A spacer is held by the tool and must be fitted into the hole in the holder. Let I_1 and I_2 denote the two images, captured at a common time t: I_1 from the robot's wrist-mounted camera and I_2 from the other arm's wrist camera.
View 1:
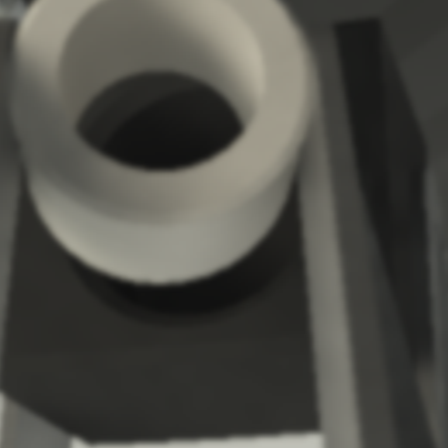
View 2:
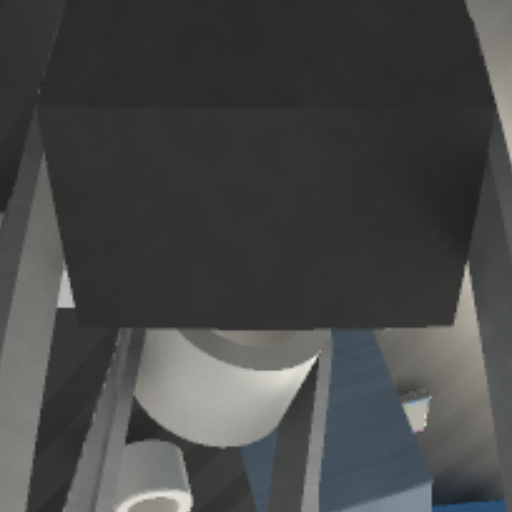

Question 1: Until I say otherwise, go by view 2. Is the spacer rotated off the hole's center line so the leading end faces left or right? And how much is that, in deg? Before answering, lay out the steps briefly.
Leading end at (244, 301)
20 mm back along its center line: (208, 377)
If it were straight, that would be at (246, 373)
The difference has a component of 37.9 px left
At about 5.82 px/mm, that's 37.9 / 5.82 = 6.5 mm
Its rear end leans asin(6.5 / 20) = 19° that way, so its leading end points right
Answer: right, 19 deg
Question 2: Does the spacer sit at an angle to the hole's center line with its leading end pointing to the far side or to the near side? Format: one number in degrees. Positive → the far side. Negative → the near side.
5
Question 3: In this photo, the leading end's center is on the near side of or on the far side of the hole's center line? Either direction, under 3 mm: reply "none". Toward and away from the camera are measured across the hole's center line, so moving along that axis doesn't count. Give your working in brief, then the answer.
View 2: leading end at (244, 301), hole at (251, 229)
View 1: leading end at (159, 152), hole at (191, 190)
Let g be the gap along the axis, d the offset away from view 2's camera, and s the offset to the right in view 2
s ≈ -1.2 mm
In view 2 it looks 11.5 mm out along the axis: 0.69 g - 0.72 d = 11.5
In view 1 it looks 5.3 mm out along the axis: 0.49 g + 0.7 d + 0.52 s = 5.3
Solving: g = 14.7 mm, d = -1.9 mm
Answer: none
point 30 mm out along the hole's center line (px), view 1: (99, 73)
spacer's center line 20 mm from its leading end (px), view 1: (160, 79)
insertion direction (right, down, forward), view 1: [0.31, 0.48, 0.82]
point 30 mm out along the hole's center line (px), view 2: (252, 349)
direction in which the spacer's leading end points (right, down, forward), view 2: [0.32, -0.84, -0.44]
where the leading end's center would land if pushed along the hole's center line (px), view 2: (243, 237)
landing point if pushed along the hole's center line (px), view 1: (200, 203)
